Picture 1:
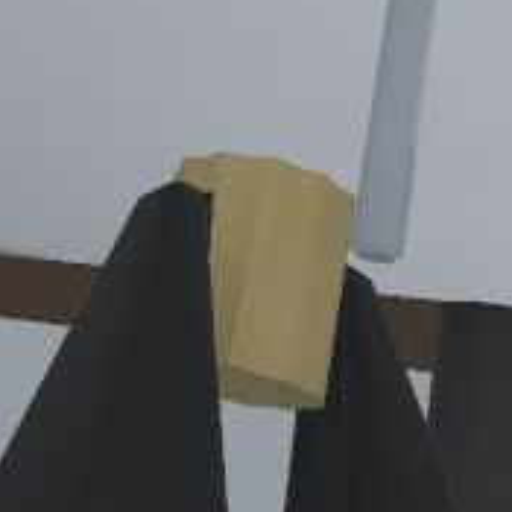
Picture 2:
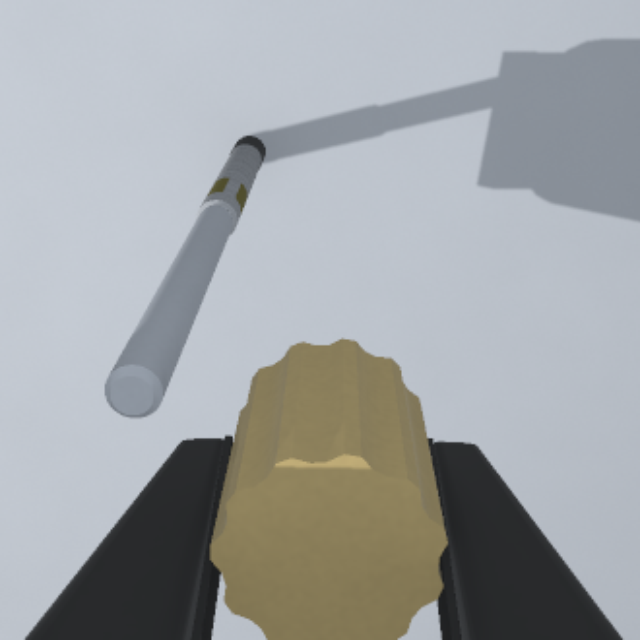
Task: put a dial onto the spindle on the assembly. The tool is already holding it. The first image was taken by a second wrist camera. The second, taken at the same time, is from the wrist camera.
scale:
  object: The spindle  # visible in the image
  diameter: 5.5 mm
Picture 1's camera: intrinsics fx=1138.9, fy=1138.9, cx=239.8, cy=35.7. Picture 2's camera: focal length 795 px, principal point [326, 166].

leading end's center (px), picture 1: [265, 189]
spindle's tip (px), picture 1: [375, 257]
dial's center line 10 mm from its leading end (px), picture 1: [243, 297]
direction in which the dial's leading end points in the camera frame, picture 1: [0.19, -0.87, 0.45]
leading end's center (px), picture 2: [331, 421]
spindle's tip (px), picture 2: [131, 395]
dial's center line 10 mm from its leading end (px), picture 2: [330, 491]
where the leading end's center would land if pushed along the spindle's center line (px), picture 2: [331, 421]
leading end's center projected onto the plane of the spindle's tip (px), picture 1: [265, 188]

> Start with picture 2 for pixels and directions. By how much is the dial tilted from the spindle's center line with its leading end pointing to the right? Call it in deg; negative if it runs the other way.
0.0

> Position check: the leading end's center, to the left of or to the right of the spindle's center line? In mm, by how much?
18.3 mm right

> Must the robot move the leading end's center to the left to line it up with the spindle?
yes

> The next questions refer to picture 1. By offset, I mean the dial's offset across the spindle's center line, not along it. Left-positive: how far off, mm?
11.4 mm

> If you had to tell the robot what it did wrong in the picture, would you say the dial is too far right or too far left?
I'd say it's too far left.

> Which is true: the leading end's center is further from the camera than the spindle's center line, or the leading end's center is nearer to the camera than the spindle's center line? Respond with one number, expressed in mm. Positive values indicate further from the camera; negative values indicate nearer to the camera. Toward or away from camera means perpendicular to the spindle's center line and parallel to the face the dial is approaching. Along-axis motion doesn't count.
-14.4
